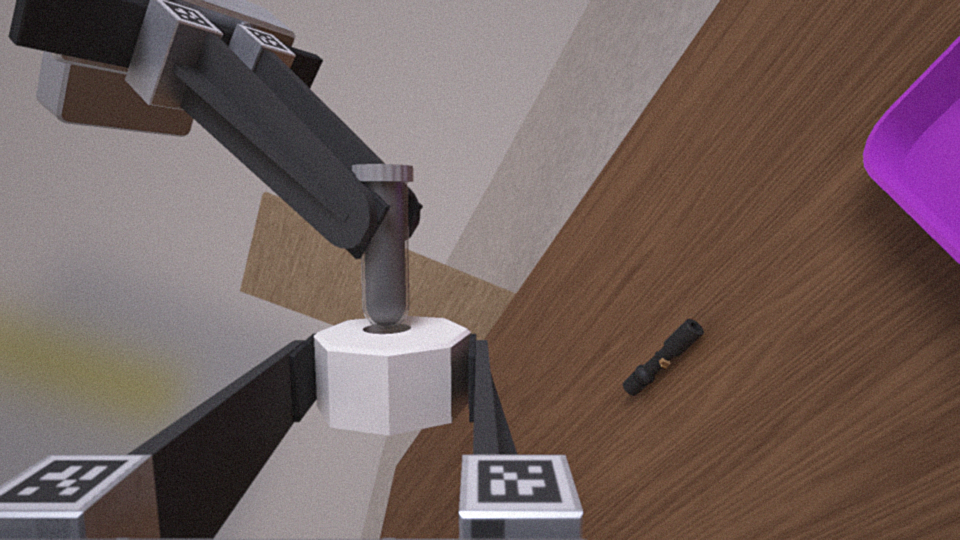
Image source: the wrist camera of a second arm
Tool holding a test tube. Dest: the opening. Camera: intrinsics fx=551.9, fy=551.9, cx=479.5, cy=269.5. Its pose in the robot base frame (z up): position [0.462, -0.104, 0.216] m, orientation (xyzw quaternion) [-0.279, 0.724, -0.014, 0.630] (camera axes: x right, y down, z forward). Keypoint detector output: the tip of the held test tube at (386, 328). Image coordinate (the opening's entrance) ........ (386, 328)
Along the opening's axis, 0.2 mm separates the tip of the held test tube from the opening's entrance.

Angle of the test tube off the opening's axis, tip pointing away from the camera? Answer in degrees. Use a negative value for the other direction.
0
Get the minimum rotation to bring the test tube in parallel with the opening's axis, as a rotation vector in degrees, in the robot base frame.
[0, 0, 0]
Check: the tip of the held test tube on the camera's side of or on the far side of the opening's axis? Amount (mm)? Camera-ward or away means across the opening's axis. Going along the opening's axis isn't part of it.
0.2 mm to the camera's side
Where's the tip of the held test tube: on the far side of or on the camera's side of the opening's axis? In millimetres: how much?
0.2 mm to the camera's side
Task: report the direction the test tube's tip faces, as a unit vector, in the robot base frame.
[-0.26, 0.88, -0.40]
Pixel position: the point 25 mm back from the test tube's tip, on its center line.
(384, 254)
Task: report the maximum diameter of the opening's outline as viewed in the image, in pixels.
49
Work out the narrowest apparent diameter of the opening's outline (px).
11
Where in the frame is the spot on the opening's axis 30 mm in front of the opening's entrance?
(384, 239)
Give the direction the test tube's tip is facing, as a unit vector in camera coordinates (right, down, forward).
[0.00, 0.99, 0.13]
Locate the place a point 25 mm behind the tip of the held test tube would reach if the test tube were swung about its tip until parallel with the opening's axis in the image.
(384, 254)
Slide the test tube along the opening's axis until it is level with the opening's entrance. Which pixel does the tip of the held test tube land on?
(386, 328)
